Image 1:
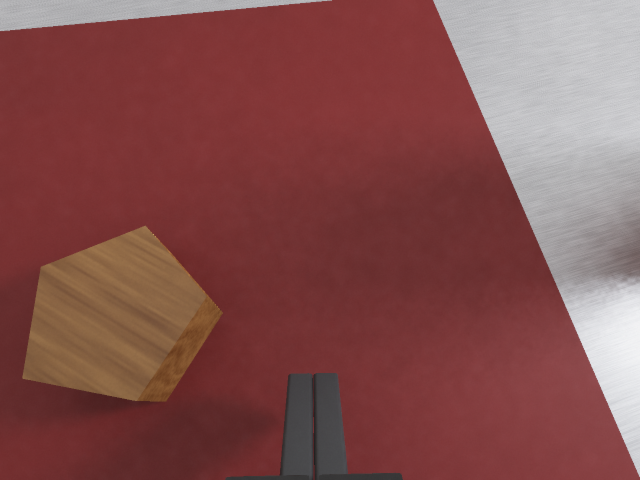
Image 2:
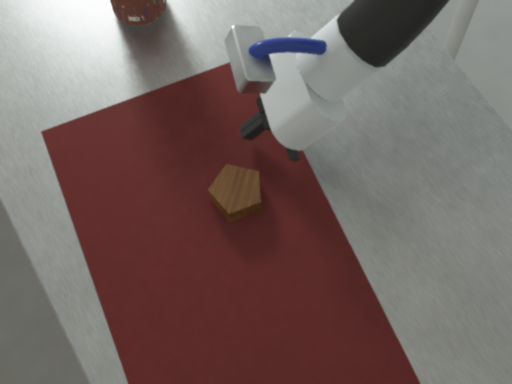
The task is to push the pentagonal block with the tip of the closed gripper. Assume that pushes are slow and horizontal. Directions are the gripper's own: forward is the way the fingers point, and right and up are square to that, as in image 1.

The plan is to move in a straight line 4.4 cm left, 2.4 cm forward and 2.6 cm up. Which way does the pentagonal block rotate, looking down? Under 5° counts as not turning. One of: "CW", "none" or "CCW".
CCW
